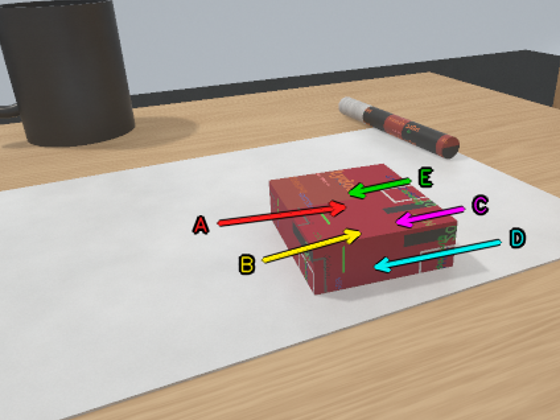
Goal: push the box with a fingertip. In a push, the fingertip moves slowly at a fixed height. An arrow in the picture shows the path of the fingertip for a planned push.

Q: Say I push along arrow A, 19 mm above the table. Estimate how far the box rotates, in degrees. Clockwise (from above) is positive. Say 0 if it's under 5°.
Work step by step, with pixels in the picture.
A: The push goes from [220, 223] to [342, 207].
In the picture, it goes mostly right.
The center of mass is at [353, 220]. Projected to the push's height, it's at [353, 206].
The push's line passes through the center of mass.
Pushing right, through the center of mass, slides it with almost no turn.
Answer: 0
